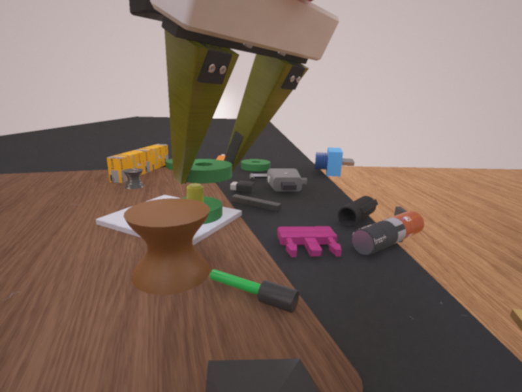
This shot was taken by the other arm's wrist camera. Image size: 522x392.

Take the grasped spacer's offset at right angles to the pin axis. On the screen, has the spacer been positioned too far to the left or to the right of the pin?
It has been positioned too far to the right.
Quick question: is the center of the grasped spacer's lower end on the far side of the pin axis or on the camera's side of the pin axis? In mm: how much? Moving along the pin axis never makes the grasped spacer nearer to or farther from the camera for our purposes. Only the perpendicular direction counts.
Hard to tell from this view: probably between 9.0 mm to the camera's side and 4.0 mm to the far side. A closer look or another angle would help.
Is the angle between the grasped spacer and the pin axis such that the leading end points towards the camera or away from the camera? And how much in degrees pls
0 degrees
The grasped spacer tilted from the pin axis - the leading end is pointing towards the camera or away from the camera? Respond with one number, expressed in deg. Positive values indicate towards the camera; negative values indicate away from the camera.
0
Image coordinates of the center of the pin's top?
(194, 184)
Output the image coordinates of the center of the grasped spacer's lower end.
(204, 176)
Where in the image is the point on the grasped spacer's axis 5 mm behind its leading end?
(204, 170)
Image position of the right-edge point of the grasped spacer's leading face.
(231, 175)
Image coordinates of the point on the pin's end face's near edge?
(194, 186)
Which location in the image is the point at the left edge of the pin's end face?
(189, 185)
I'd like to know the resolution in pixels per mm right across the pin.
1.3
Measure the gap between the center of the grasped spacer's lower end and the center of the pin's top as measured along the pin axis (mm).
7.8 mm
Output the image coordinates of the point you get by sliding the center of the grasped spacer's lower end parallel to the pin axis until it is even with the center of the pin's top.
(204, 185)
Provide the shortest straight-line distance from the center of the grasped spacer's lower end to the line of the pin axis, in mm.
8.5 mm
